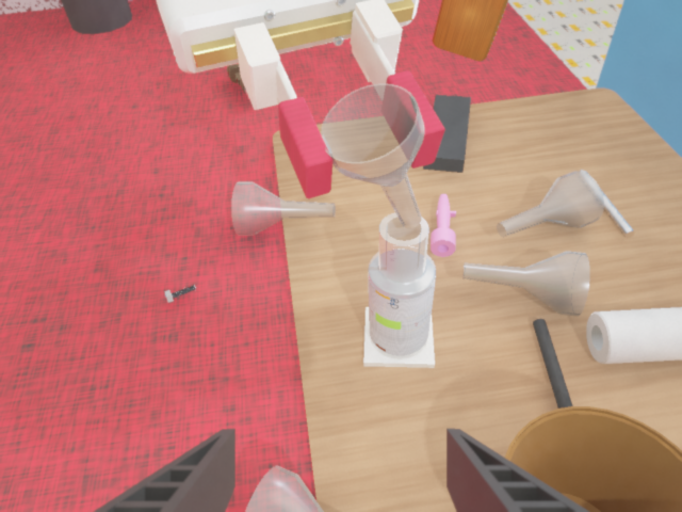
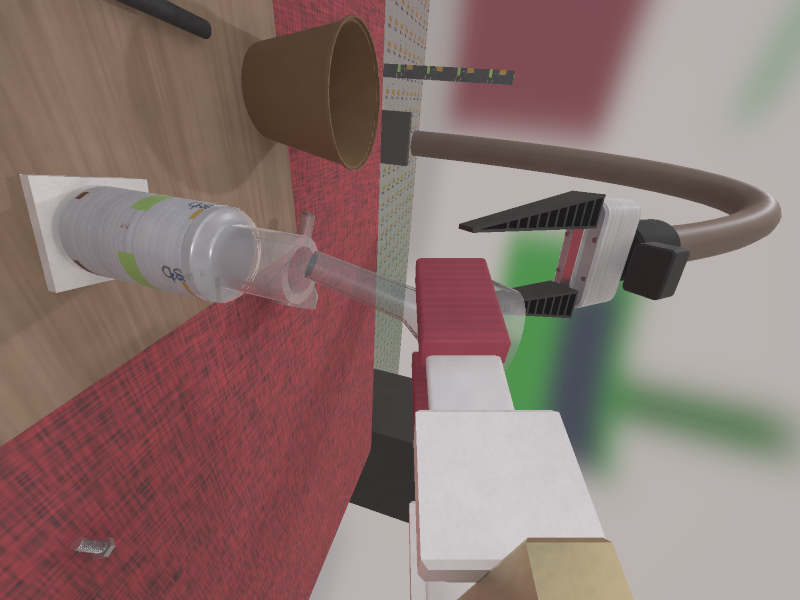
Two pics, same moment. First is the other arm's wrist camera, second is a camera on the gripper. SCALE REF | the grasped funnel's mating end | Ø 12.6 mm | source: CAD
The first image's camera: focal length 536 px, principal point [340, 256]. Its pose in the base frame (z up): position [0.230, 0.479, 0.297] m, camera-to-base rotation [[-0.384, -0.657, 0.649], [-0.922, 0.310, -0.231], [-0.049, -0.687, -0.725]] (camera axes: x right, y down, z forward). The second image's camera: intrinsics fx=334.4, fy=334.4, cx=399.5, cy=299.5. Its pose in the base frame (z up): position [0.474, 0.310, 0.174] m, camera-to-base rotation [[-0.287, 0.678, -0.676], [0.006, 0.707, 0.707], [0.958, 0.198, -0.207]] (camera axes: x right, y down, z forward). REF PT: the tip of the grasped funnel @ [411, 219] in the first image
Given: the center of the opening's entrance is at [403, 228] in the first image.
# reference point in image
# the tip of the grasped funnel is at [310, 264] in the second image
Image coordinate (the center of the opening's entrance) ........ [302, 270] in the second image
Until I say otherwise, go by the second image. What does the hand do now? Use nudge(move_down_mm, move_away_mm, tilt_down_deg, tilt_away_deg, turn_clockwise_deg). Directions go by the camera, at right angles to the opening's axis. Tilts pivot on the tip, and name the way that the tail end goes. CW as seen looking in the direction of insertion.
nudge(2.7, 2.7, -11, -18, 0)
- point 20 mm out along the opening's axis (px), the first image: [405, 197]
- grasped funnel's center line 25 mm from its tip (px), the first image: [398, 190]
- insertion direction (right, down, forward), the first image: [0.05, 0.69, 0.73]
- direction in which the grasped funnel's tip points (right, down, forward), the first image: [0.34, 0.47, 0.81]
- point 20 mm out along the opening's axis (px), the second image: [355, 281]
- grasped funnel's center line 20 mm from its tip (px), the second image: [365, 286]
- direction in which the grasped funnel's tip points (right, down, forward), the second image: [-0.92, -0.38, -0.12]
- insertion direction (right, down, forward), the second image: [-0.96, -0.20, 0.21]
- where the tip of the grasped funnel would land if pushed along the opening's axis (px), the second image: [299, 262]
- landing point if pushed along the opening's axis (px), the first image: [410, 225]

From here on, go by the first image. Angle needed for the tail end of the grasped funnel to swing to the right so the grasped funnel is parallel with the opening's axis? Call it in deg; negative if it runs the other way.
15

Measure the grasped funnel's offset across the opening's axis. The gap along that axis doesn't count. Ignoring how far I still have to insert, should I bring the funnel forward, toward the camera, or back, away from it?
I should bring it forward.

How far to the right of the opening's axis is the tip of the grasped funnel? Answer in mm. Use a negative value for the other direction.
3.3

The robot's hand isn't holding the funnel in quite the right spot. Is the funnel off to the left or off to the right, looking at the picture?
It's off to the right.
